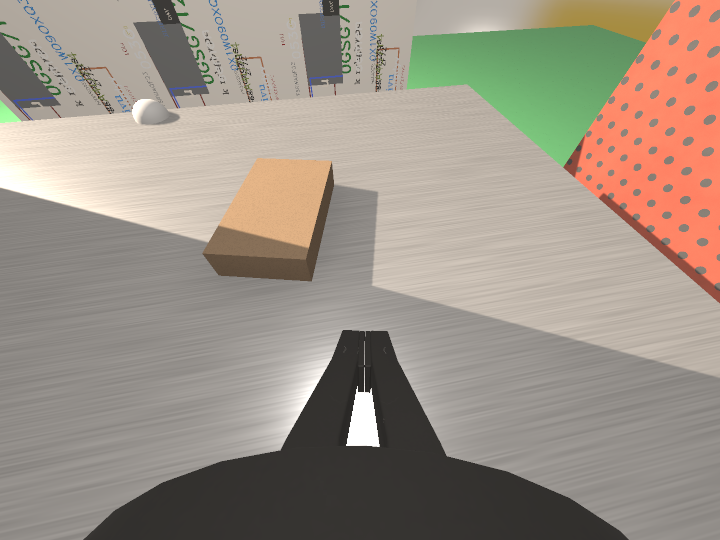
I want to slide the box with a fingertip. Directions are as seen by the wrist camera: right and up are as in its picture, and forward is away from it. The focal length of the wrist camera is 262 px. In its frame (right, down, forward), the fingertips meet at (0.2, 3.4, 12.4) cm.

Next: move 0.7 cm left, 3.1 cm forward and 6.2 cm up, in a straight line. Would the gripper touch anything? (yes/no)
no

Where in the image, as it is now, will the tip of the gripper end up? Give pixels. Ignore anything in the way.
(352, 223)

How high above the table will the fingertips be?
2.7 cm
